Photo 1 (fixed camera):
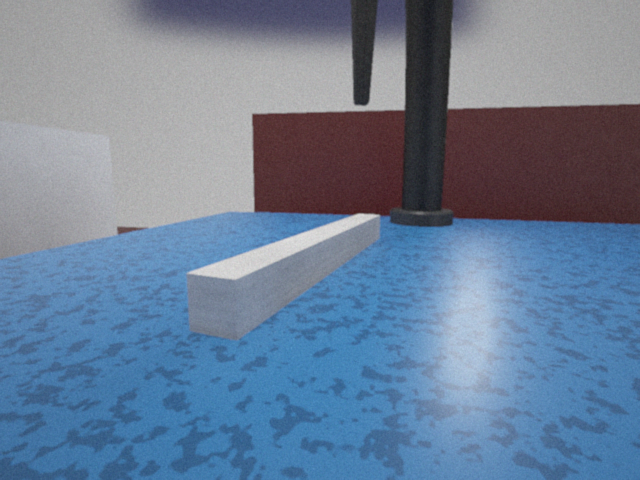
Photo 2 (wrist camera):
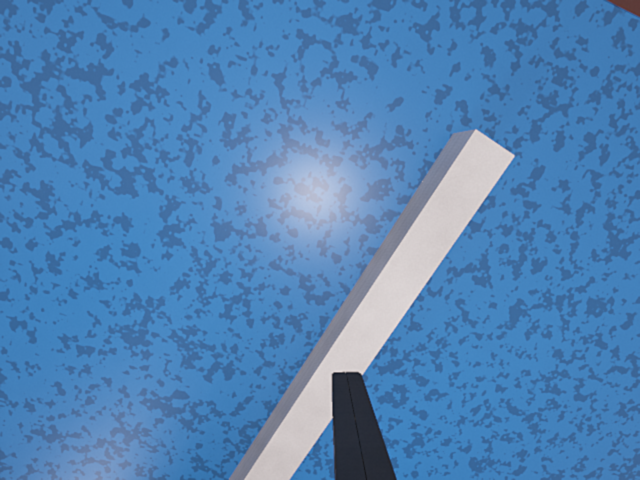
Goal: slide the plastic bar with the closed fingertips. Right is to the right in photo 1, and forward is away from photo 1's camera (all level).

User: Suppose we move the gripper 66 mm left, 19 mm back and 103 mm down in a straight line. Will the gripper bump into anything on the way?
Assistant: Yes
